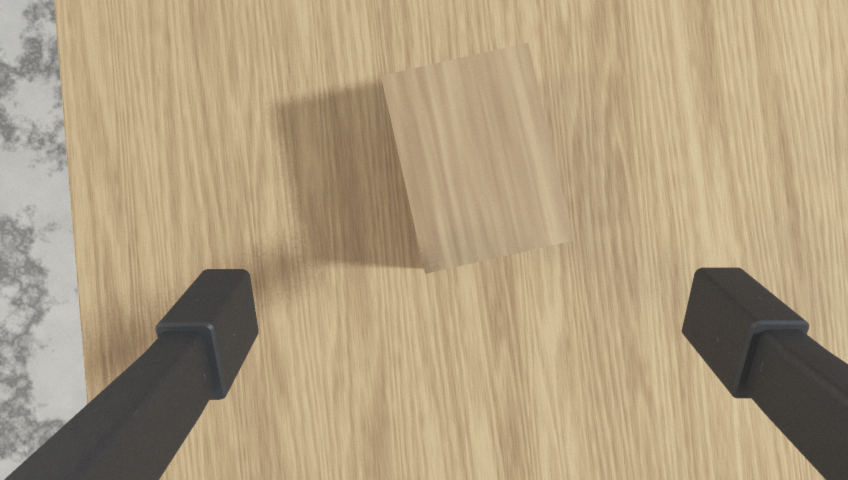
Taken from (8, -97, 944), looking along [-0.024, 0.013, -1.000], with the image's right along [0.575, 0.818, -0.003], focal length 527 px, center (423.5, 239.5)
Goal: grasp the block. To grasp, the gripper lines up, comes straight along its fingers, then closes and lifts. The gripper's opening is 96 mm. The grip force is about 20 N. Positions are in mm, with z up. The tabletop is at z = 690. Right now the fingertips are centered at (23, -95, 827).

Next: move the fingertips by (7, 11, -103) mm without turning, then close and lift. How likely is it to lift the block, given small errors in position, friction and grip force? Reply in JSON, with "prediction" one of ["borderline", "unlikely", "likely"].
{"prediction": "unlikely"}

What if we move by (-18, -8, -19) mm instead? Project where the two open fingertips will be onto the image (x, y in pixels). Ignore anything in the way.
(215, 257) and (586, 255)

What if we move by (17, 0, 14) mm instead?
(283, 380) and (776, 379)

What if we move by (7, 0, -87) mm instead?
(337, 296) and (586, 295)
